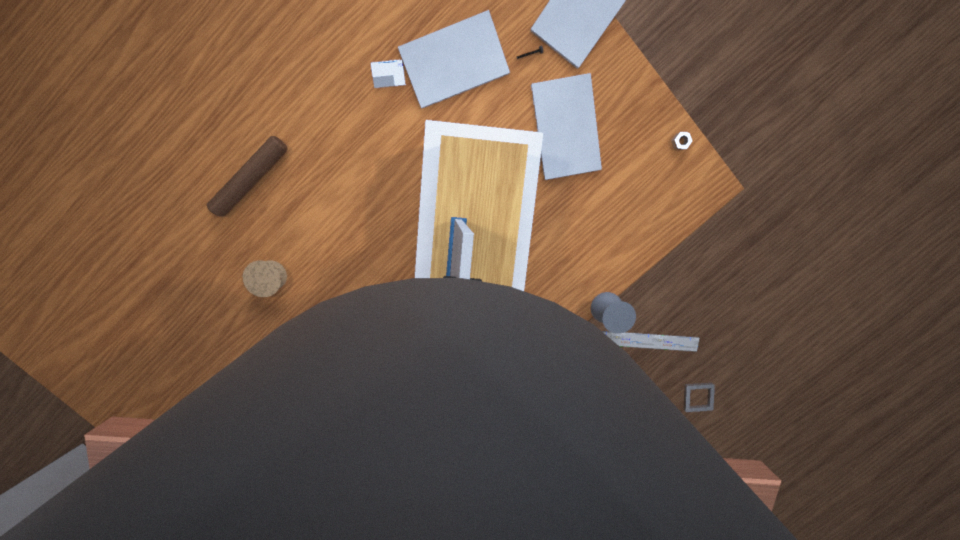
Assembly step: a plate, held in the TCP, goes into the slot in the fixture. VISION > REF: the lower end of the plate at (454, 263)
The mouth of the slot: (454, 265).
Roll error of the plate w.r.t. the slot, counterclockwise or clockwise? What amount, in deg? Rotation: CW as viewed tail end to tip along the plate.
0°

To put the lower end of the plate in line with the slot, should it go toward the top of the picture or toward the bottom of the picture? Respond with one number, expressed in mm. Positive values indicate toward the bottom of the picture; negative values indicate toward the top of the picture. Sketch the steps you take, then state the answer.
Tip at (454, 263), slot at (454, 265)
Gap along the axis ≈ 10.4 mm
Pushed straight in, it lands at (455, 261)
Its miss has a component of 3.7 px toward the top of the picture
Scale that way ≈ 1.37 px/mm
Offset = 3.7 / 1.37 = 2.7 mm
Final answer: 2.7

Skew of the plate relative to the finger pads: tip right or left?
left

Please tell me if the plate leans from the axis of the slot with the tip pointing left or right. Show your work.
Tip at (454, 263)
30 mm back along its center line: (456, 272)
If it were straight, that would be at (452, 271)
The difference has a component of 3.6 px right
At about 1.62 px/mm, that's 3.6 / 1.62 = 2.2 mm
Its tail end leans asin(2.2 / 30) = 4° that way, so its tip points left
Final answer: left
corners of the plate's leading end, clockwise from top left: (454, 218), (461, 219), (454, 306), (447, 306)
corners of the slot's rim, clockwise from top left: (454, 221), (462, 222), (454, 307), (447, 306)
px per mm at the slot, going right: 1.4
